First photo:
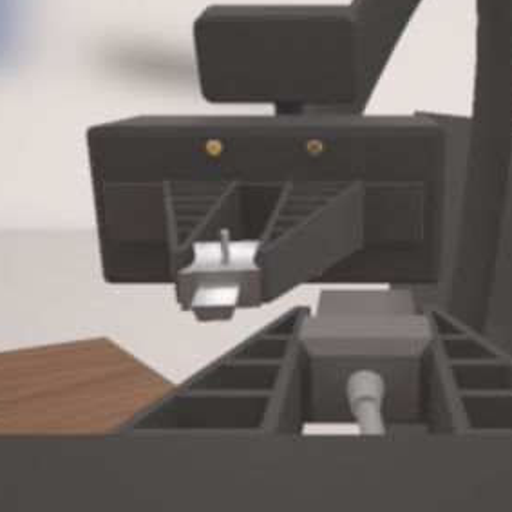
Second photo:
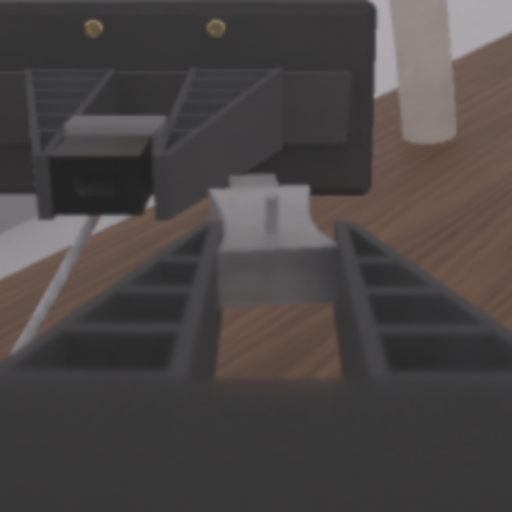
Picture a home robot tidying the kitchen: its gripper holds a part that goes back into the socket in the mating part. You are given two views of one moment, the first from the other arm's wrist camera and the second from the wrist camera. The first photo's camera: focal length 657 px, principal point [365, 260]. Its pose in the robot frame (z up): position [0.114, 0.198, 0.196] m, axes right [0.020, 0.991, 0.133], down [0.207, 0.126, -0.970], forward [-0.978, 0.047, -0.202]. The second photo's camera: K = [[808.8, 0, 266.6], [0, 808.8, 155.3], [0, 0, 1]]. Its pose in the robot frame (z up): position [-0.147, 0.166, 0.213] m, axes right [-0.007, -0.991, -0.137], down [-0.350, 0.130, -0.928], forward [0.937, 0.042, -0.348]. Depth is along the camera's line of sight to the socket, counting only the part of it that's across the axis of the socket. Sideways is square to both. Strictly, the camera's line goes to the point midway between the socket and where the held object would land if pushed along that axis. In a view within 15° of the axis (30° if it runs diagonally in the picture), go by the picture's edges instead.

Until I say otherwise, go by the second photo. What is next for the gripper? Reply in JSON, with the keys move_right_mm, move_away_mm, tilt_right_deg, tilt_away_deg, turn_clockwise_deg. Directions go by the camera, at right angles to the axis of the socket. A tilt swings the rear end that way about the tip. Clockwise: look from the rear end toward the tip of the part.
{"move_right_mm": -26.6, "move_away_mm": 12.0, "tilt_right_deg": -7, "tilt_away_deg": 2, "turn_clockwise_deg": 0}
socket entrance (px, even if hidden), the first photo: [365, 318]
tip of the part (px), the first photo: [213, 313]
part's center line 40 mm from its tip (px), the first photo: [228, 259]
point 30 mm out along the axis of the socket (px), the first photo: [365, 271]
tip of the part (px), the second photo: [251, 183]
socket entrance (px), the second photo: [95, 186]
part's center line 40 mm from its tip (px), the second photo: [278, 277]
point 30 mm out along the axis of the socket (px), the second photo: [52, 247]
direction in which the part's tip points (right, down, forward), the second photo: [-0.11, -0.29, 0.95]
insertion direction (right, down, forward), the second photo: [0.01, -0.28, 0.96]
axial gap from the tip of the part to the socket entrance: 0.6 mm
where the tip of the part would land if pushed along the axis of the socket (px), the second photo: [251, 182]
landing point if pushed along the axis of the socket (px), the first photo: [213, 314]
